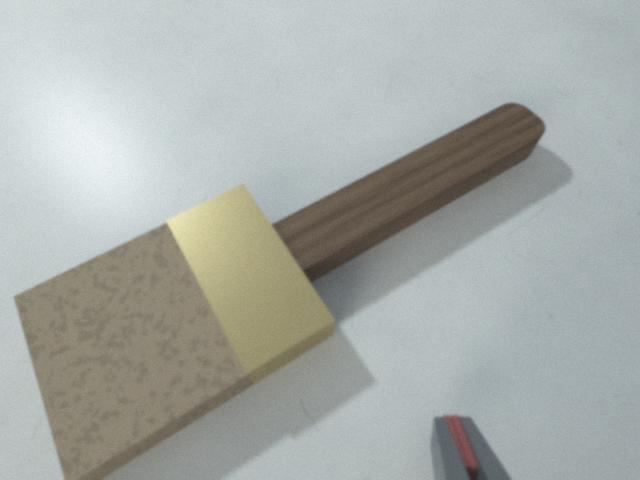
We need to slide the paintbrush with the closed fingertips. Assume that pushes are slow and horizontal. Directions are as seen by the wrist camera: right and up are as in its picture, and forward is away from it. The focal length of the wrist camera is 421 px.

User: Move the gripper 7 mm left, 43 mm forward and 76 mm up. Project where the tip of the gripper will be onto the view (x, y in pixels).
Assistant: (391, 153)

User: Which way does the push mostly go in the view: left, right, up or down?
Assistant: up

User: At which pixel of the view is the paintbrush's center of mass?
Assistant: (275, 262)

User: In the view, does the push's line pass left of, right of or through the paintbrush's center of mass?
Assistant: Right of it

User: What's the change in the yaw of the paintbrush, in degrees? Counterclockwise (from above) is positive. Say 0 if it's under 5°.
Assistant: 17

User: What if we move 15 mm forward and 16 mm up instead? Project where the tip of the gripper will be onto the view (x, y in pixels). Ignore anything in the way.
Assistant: (431, 346)
